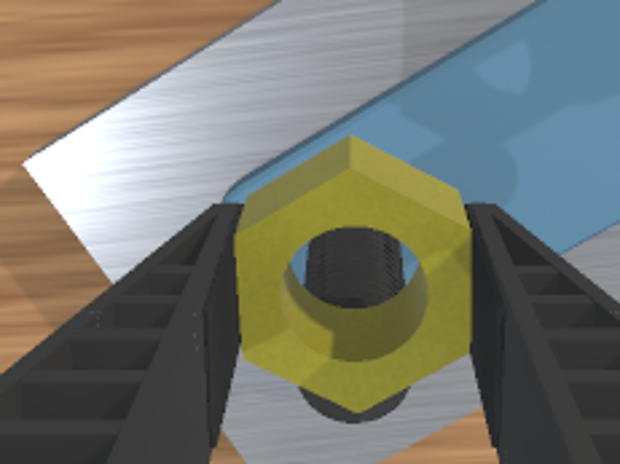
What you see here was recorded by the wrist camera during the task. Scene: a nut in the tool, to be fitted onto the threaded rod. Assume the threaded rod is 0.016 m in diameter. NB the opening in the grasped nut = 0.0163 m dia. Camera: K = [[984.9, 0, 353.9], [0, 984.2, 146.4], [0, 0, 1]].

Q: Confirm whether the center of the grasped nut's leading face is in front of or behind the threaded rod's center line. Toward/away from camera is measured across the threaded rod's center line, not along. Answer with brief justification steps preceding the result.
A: Leading end at x=354, y=248, threaded rod at x=354, y=373
Gap along the axis ≈ 1.3 mm
Pushed straight on, it lands at x=354, y=245
Its miss has a component of 128.3 px toward the viewer
Scale that way ≈ 7.17 px/mm
Offset = 128.3 / 7.17 = 17.9 mm
=> in front

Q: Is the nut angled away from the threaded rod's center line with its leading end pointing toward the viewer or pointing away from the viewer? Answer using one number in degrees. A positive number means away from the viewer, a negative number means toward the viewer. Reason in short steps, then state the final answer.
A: If it were straight, the nut would be seen about 22° from end-on
It's seen about 22° from end-on
Its back end leans 22 - 22 = 0°
=> 0

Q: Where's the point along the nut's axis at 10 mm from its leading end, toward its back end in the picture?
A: x=354, y=282

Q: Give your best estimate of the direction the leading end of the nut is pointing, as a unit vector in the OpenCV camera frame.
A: [0.00, -0.28, 0.96]

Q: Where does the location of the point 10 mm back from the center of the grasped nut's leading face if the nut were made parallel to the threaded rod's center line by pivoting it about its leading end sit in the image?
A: x=354, y=282

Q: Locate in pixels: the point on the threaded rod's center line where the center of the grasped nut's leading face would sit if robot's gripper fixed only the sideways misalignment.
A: x=354, y=378
